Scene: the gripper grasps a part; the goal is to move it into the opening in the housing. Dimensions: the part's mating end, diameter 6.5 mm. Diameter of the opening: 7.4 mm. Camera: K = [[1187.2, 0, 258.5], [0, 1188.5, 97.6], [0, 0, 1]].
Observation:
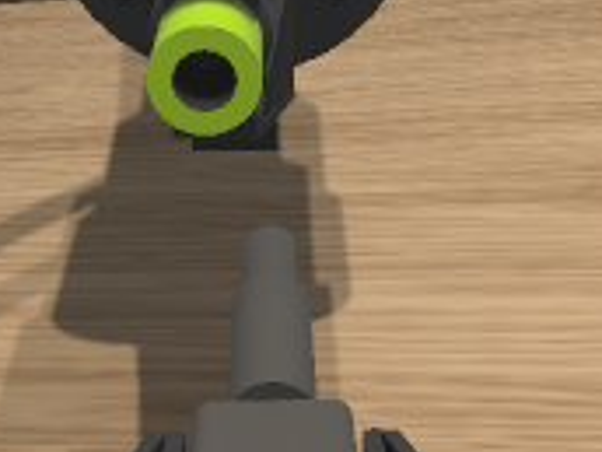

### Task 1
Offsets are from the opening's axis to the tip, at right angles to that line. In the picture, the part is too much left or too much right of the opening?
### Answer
Too much right

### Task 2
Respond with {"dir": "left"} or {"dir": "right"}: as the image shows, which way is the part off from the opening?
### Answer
{"dir": "right"}

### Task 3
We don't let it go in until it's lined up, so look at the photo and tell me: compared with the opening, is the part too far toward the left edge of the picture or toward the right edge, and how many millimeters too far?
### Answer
Toward the right edge, 9 mm

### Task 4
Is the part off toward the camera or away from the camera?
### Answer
away from the camera

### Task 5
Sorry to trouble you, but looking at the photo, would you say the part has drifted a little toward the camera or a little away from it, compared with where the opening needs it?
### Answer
away
